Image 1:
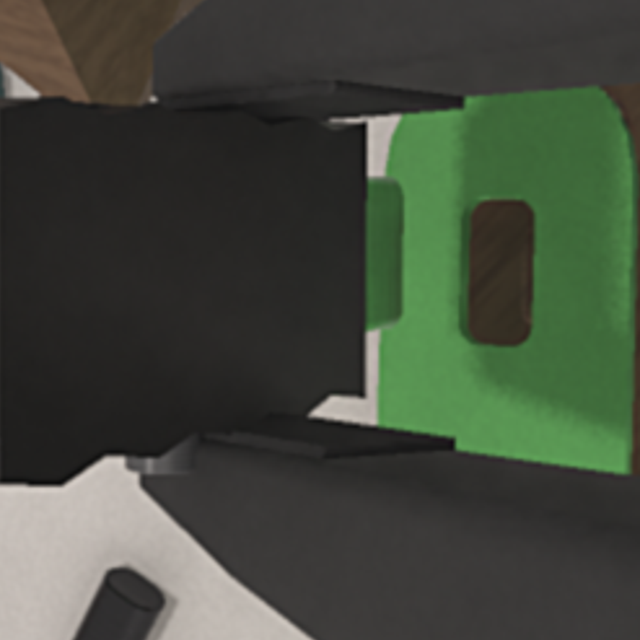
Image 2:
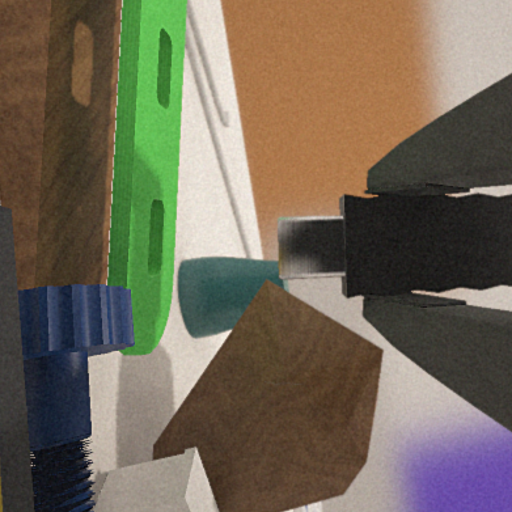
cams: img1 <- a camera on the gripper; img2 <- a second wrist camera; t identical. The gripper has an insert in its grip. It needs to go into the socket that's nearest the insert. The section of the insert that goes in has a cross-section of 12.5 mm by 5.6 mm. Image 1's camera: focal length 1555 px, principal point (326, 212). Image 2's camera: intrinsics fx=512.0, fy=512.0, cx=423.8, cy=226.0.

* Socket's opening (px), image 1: (496, 271)
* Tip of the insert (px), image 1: (374, 251)
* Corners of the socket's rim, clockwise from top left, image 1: (462, 196), (535, 197), (531, 348), (457, 344)
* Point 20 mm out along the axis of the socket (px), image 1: (430, 269)
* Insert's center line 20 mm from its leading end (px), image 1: (256, 262)
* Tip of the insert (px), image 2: (278, 248)
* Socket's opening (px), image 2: (156, 237)
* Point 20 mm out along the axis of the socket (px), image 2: (268, 241)
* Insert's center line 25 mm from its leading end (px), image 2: (400, 244)
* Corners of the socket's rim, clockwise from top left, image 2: (151, 197), (164, 201), (160, 275), (147, 277)
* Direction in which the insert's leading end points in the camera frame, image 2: [-0.97, 0.02, -0.25]
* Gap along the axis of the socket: 21 mm
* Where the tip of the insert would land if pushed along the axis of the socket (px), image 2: (163, 245)
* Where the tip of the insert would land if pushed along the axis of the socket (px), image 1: (452, 256)

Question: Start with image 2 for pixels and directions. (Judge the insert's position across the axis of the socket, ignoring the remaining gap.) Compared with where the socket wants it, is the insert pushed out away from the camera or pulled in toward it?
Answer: Pushed out

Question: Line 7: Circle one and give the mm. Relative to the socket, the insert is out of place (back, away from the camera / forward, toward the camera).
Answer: Back, away from the camera, 4 mm

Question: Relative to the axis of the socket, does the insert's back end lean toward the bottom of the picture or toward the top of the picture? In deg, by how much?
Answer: 4° up

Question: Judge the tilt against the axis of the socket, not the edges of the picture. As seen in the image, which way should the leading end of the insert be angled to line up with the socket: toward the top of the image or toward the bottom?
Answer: top

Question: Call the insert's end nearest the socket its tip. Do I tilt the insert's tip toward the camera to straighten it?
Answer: No.
